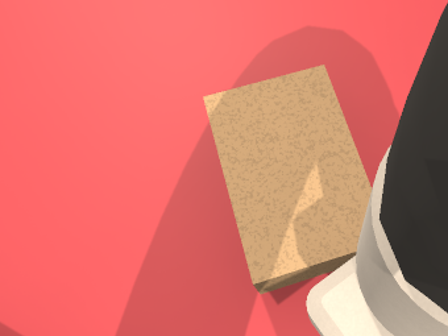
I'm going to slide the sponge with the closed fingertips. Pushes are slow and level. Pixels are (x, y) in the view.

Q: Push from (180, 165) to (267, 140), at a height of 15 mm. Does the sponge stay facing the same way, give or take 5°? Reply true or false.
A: false

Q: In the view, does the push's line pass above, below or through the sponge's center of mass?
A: Above it

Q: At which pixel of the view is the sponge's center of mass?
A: (293, 175)

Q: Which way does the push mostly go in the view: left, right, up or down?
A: right
